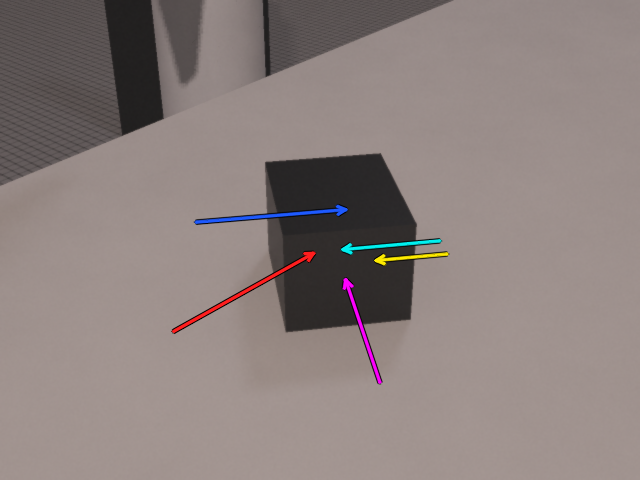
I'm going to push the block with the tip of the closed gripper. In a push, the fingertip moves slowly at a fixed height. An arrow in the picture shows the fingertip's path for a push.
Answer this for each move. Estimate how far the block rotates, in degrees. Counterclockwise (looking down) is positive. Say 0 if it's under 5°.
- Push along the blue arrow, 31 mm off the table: -31
